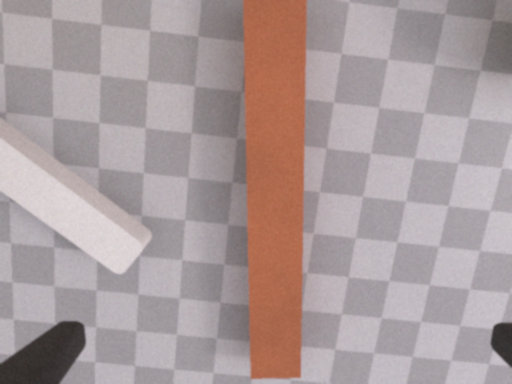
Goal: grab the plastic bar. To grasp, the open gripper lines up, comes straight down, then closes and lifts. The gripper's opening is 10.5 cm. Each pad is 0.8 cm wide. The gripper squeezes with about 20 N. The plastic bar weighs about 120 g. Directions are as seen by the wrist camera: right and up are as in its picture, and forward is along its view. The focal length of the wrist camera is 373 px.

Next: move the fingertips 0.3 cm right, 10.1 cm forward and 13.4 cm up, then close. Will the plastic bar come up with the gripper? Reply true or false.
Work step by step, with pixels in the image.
Open fingertips: [178, 8] and [376, 10]
Their height above the table: 0.5 cm
Way in: clear.
The fingers overlap it by 1.5 cm from their tips.
Width at the pads: 3.0 cm
Once gripped, the pads press on it head-on.
Weight: about 120 g
Center of mass: [274, 205], 10.7 cm horizontally from the middle of where it's gripped
The pads can hold that.
Answer: true

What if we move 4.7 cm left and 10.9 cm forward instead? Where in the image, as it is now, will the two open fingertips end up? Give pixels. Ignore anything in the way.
[90, 258] and [281, 259]

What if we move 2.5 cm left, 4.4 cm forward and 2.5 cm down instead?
[72, 357] and [352, 358]
